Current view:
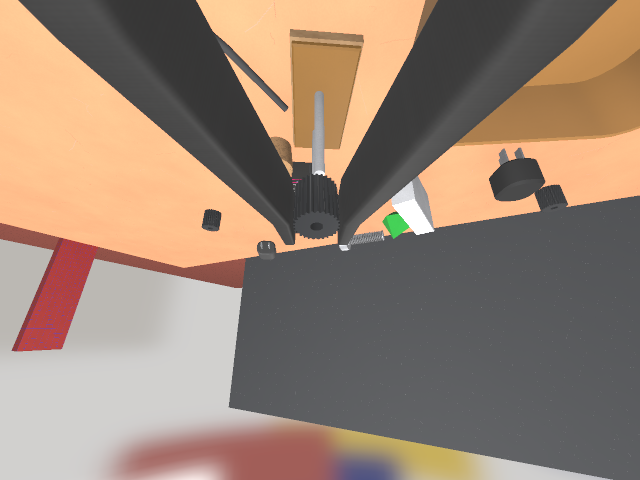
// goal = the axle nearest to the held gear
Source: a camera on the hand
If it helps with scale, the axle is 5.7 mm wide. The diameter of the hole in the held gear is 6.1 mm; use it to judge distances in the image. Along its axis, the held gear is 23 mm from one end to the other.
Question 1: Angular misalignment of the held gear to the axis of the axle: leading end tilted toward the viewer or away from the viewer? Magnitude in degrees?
12.1 degrees away
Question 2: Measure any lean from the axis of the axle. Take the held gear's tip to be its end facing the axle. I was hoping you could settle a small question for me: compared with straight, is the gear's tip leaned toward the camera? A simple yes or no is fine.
No
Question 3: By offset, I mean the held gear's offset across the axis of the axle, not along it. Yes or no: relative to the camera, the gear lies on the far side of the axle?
No
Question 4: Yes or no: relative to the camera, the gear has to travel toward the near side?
No
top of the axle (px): (319, 173)
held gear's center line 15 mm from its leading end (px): (316, 213)
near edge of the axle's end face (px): (319, 170)
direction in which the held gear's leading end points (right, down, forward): [-0.02, -0.84, 0.54]
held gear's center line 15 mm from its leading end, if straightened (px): (315, 216)
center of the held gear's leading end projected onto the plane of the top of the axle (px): (316, 170)
